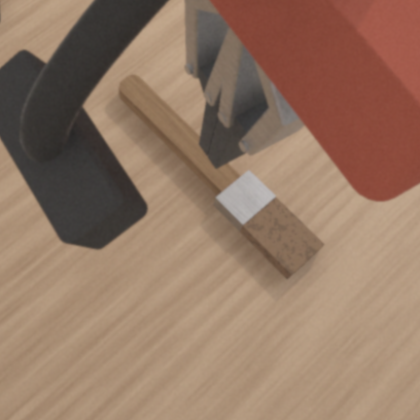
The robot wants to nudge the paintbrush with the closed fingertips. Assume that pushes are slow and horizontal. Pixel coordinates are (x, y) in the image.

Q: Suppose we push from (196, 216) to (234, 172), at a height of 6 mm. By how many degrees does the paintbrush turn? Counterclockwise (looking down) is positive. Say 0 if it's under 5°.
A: 18
